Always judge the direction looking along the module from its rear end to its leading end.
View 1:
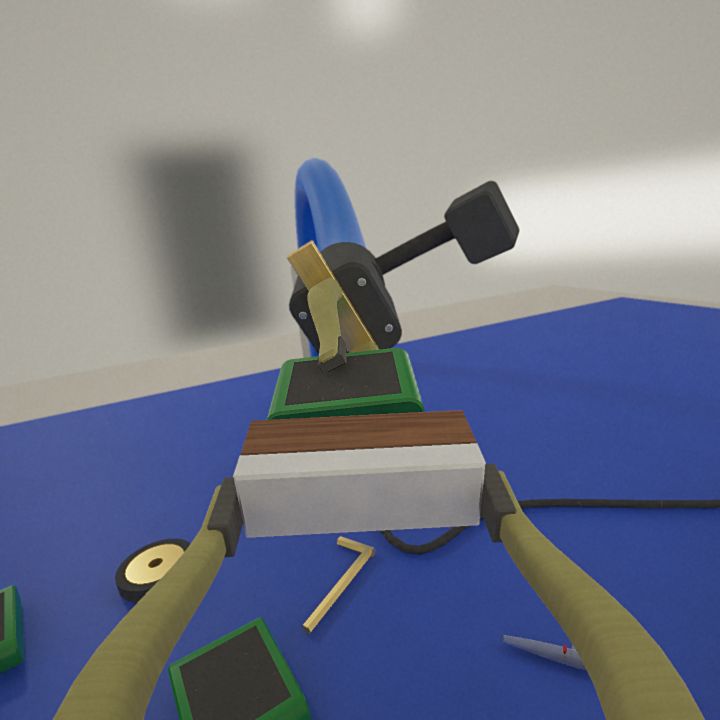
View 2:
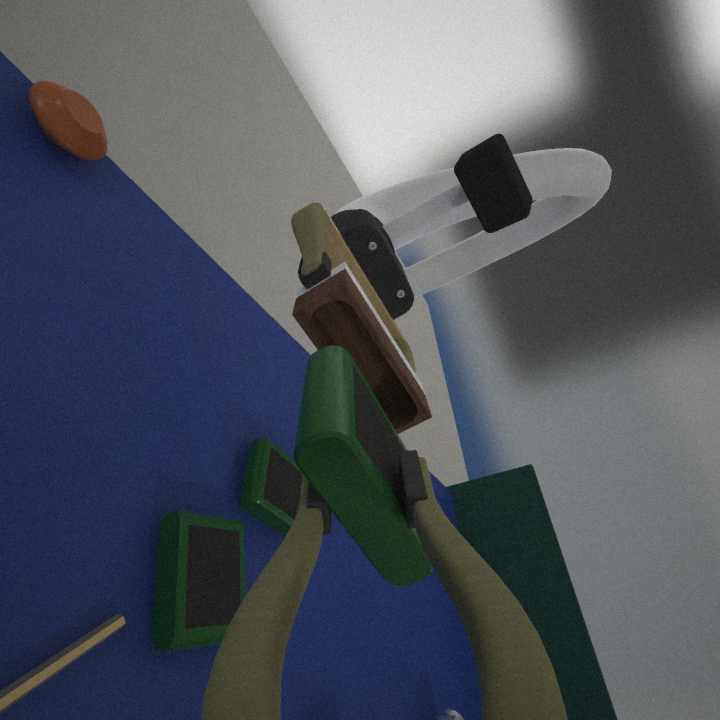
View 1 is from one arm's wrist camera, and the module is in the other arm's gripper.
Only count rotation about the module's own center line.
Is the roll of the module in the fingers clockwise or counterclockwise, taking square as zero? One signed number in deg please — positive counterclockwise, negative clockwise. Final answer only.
+23.9
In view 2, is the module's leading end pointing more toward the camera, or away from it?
Away
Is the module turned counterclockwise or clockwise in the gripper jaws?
Counterclockwise
